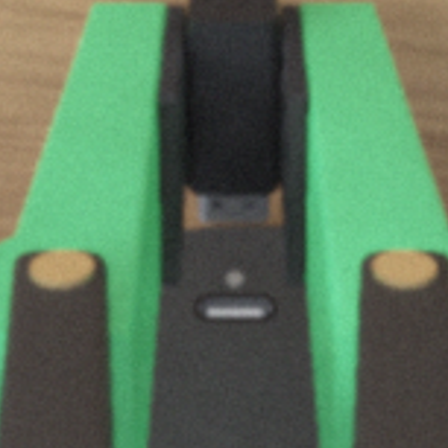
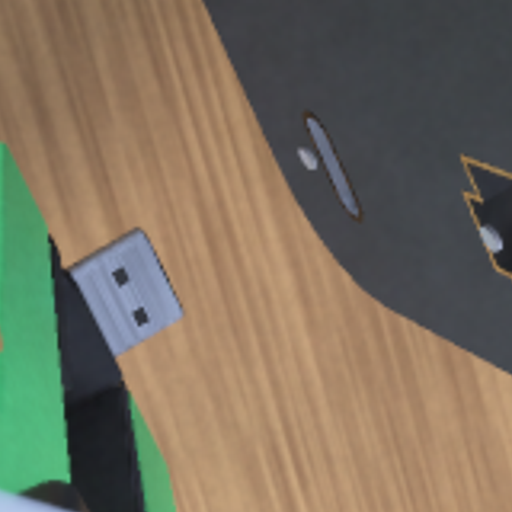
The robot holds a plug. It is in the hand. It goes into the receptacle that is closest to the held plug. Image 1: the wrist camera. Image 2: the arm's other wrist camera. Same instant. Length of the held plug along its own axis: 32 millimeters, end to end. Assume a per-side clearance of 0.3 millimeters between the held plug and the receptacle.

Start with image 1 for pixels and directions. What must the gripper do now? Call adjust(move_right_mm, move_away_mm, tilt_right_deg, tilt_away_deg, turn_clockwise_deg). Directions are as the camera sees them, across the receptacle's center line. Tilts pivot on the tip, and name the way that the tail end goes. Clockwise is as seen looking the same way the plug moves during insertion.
adjust(0.2, 0.1, 0, 0, 0)

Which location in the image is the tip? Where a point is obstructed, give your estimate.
[233, 216]

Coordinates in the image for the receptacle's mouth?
[235, 307]

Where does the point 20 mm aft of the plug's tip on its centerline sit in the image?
[233, 87]

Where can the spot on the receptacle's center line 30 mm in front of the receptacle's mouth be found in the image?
[235, 127]

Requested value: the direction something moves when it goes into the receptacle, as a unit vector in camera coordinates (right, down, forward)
[0.00, 0.78, 0.62]

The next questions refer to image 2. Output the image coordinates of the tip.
[161, 271]

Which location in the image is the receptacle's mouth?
[333, 167]

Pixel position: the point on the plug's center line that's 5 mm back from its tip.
[106, 303]

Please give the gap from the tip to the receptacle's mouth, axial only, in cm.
1.60

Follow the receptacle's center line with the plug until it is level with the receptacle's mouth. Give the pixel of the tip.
[335, 169]

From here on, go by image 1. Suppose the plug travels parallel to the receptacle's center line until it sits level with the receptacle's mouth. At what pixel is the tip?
[233, 308]

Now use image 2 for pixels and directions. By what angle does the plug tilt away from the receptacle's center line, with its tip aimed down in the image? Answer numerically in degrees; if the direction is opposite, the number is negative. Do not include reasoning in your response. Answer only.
0
